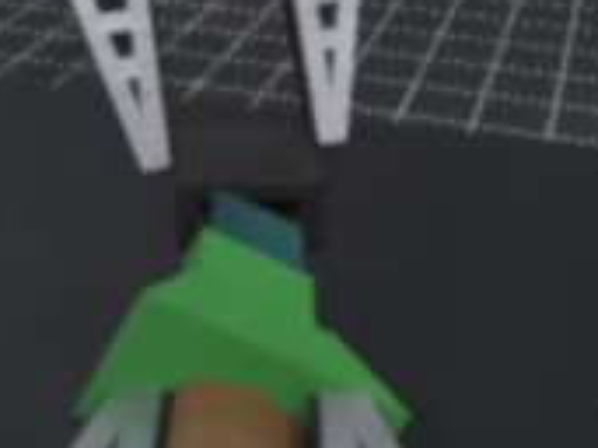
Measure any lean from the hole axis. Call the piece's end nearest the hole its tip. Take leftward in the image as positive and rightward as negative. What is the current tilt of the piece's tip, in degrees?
-6°
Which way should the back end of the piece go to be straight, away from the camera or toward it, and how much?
Toward the camera, 7 degrees.
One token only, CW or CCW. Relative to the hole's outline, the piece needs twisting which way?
CCW
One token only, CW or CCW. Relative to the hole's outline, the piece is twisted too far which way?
CW
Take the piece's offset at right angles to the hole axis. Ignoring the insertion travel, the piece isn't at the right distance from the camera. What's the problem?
It's too close to the camera.
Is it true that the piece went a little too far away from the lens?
No
